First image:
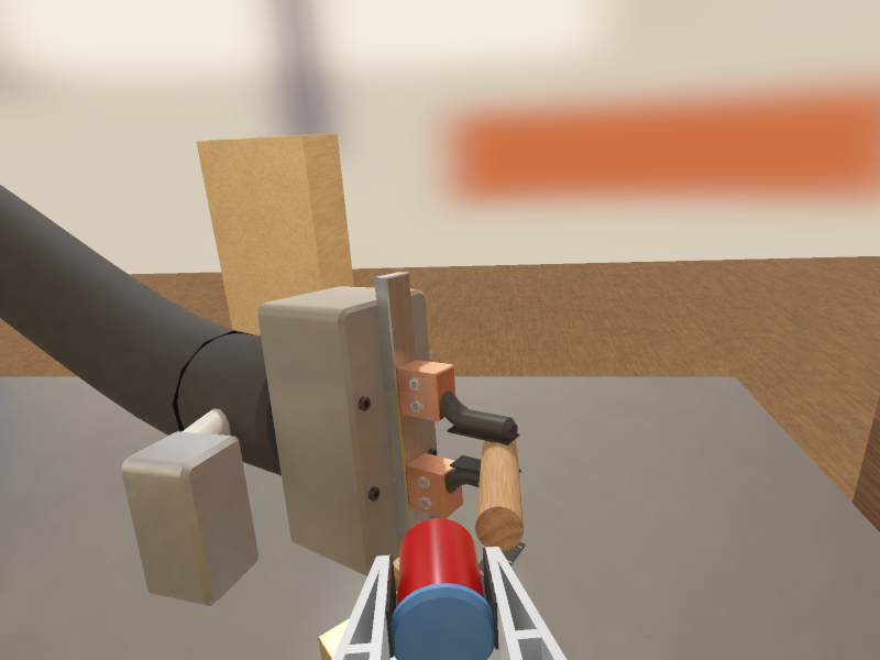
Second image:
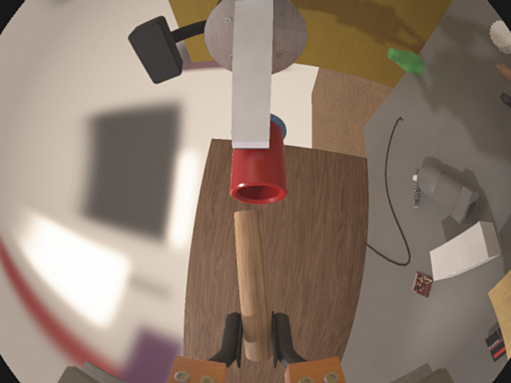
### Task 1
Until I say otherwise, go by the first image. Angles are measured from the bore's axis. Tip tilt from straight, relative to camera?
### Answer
5° toward the camera.
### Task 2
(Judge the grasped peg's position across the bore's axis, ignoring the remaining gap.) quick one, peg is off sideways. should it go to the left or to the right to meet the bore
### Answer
to the left
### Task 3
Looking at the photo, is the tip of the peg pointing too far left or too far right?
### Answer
It's pointing too far left.
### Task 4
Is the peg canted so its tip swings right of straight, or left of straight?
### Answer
Left
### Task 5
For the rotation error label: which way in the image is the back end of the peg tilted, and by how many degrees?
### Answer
Right, 8°
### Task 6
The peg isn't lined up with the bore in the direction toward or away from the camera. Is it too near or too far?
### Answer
Too near
